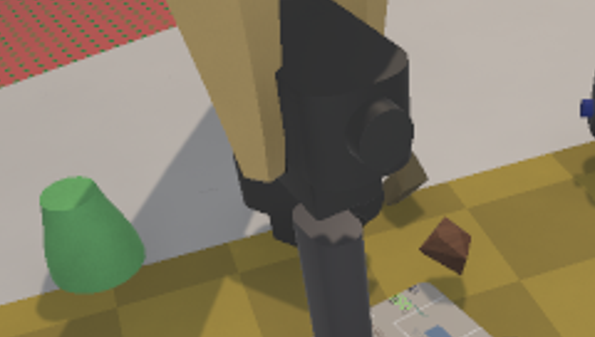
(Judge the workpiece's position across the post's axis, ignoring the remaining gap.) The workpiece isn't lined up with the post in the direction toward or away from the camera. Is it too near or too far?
Too near
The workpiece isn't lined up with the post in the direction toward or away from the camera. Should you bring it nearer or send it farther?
Farther
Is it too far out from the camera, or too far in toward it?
Too far in toward the camera, 8.2 mm.
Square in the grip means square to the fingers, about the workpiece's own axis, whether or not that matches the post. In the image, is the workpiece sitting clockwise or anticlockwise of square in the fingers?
clockwise
